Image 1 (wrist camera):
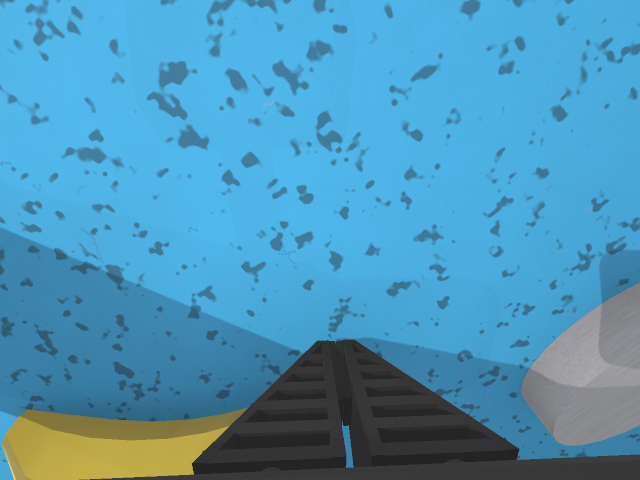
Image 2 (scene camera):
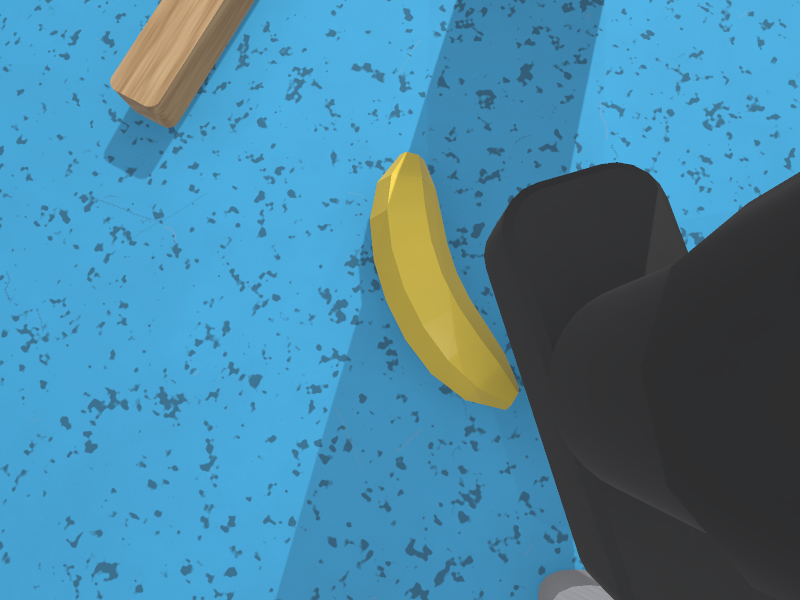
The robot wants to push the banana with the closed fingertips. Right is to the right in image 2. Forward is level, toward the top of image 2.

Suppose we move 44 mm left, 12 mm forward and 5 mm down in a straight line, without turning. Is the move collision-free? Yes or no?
No
